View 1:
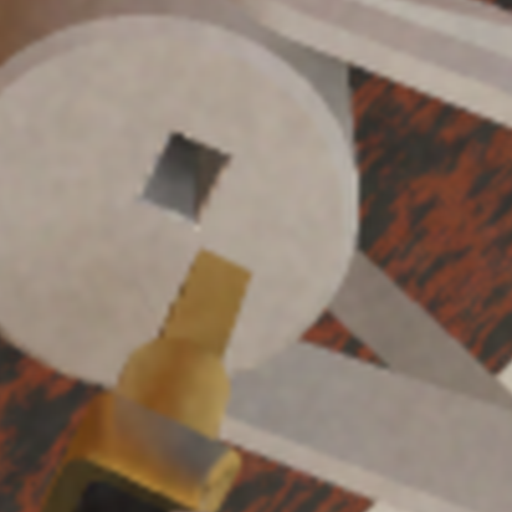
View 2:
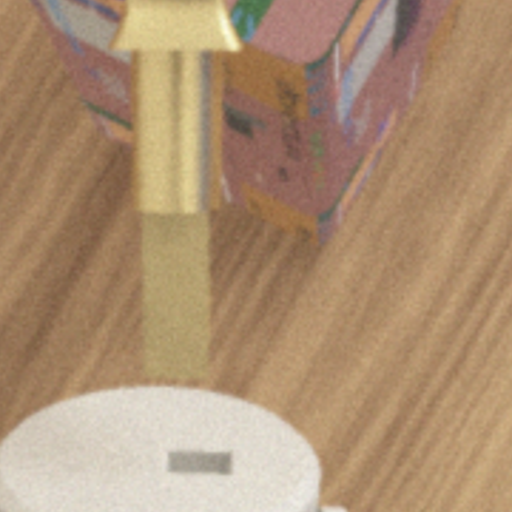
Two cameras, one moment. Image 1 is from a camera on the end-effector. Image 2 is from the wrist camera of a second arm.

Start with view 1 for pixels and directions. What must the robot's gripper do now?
Tilt the gripped insert's tail end 9 degrees right and 3 degrees farther from the camera, pivoting on its tip. Move the gripped insert 2.9 mm left and 3.8 mm closer to the camera. Then guide it straight in.
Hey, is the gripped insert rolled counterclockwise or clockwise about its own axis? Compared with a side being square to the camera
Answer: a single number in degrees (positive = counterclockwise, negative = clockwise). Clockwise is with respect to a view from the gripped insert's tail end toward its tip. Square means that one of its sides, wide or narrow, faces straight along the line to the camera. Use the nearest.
-6
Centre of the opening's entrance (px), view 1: (183,178)
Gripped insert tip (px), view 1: (211,288)
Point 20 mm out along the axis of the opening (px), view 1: (177,287)
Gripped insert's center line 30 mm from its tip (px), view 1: (146,464)
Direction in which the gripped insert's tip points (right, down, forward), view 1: [0.20, -0.52, 0.83]
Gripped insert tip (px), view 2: (176,371)
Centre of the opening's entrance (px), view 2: (198,460)
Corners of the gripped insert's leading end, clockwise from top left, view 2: (147,365), (208,365), (207,378), (144,377)
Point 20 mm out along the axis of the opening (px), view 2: (201,300)
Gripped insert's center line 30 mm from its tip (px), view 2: (176,82)
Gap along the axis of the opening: 13.3 mm
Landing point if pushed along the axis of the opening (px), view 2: (175,476)
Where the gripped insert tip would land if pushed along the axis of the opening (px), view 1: (213,216)
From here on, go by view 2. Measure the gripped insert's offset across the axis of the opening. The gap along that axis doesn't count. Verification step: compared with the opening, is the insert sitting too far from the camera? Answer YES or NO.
NO
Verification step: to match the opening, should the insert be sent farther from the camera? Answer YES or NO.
YES
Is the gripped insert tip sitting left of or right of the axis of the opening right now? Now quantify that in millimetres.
Left, 2.6 mm
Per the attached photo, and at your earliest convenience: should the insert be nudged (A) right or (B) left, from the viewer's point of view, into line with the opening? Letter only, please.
A
